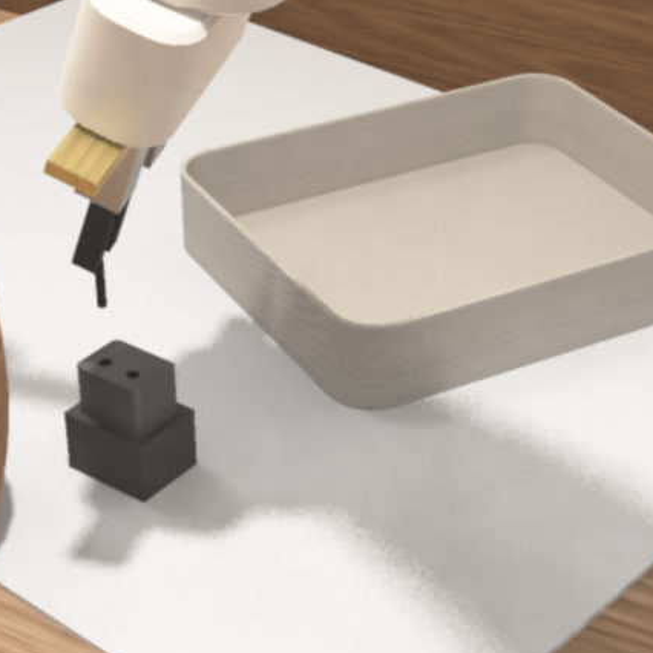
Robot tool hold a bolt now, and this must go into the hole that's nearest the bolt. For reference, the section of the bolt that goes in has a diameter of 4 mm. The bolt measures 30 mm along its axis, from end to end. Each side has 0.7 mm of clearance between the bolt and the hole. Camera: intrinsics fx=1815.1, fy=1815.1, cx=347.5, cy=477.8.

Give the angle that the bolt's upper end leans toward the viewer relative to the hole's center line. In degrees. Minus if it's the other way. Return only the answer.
-1
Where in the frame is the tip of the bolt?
[102, 306]
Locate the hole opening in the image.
[105, 362]
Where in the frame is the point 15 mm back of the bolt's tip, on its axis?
[99, 270]
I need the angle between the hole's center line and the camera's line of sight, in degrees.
57°
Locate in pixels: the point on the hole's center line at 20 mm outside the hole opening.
[101, 317]
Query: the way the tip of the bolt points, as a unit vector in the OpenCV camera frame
[-0.01, 0.81, 0.59]
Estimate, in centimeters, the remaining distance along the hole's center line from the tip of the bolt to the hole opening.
2.47 cm
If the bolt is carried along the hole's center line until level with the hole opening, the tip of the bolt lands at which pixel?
[106, 362]
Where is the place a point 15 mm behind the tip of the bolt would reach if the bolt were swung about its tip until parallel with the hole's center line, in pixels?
[99, 270]
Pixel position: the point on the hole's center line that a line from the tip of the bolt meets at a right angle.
[100, 306]
